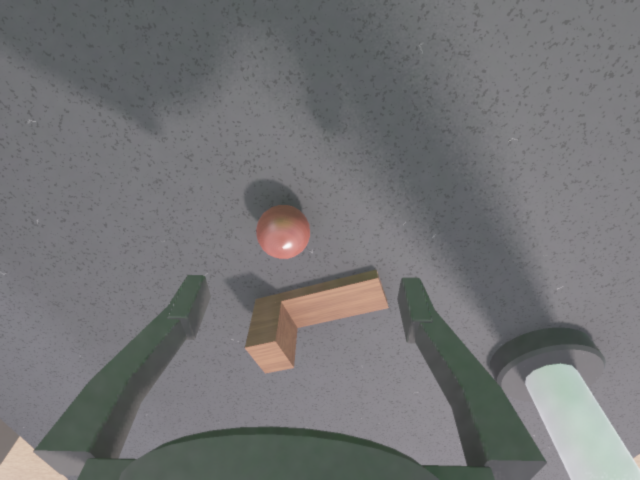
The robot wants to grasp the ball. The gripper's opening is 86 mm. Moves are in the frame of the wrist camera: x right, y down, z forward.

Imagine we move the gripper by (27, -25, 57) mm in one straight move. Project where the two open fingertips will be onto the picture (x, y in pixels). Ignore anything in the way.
(282, 232) and (421, 234)

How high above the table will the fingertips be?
22 mm

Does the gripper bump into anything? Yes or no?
Yes
